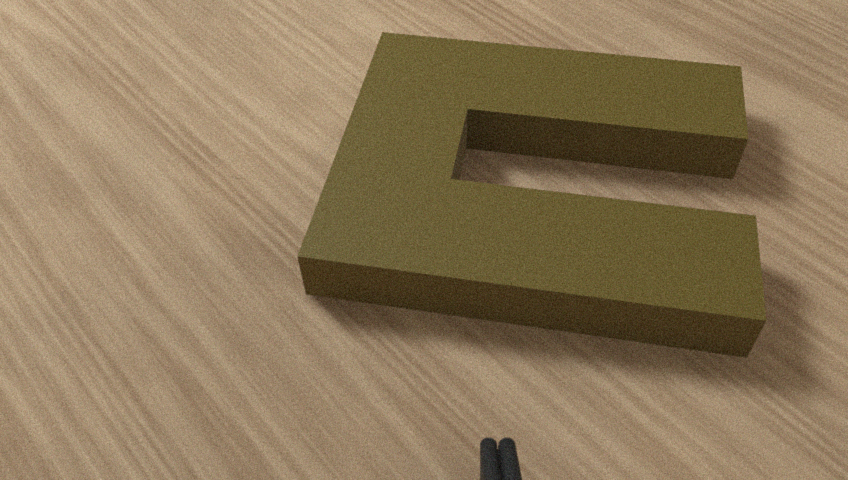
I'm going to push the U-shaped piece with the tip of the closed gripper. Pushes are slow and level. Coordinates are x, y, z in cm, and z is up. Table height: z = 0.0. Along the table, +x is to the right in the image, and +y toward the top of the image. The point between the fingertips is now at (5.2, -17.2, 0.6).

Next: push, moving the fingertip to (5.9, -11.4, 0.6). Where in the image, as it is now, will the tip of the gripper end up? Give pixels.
(513, 237)

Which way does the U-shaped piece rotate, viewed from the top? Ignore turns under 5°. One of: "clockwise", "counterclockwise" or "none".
none

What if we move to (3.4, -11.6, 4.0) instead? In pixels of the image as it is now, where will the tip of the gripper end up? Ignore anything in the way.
(401, 138)

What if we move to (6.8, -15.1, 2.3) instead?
(579, 324)

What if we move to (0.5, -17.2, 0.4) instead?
(253, 473)
